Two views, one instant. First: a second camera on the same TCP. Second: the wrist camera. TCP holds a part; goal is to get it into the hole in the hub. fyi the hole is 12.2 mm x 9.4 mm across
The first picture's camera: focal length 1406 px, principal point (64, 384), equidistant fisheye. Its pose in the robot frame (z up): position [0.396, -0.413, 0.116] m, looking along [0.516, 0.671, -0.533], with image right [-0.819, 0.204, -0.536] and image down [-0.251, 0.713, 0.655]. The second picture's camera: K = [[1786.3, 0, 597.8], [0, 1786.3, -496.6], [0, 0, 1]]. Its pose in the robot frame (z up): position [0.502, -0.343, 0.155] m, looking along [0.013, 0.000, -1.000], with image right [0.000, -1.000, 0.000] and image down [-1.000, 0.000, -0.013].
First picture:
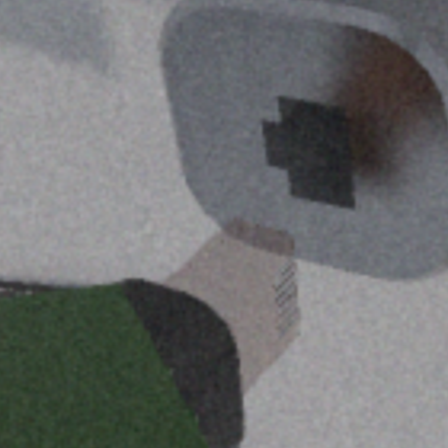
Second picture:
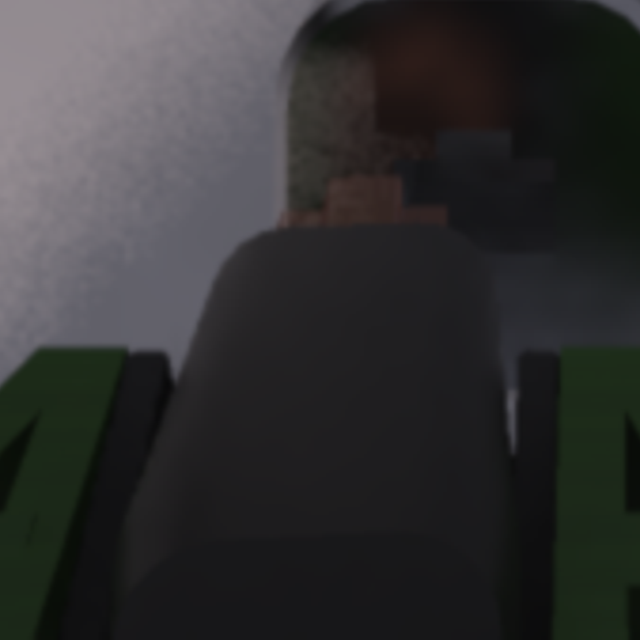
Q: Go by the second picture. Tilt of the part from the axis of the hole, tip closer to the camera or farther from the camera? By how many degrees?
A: Farther, 5.3 degrees
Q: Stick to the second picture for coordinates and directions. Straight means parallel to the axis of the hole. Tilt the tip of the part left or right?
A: Right
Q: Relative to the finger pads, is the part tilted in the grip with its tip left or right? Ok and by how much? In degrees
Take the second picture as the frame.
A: Left, 5.0 degrees
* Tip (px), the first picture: (268, 275)
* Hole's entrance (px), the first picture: (317, 153)
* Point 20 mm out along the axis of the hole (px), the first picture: (221, 278)
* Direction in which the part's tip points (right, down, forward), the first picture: [0.61, -0.57, 0.55]
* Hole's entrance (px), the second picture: (474, 206)
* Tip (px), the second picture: (364, 255)
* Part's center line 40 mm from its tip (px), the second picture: (328, 531)
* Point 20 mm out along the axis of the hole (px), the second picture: (453, 322)
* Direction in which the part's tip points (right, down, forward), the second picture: [-0.09, 0.09, 0.99]
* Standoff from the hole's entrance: 11.0 mm
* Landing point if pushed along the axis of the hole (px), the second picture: (383, 197)
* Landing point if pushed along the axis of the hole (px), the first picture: (317, 208)
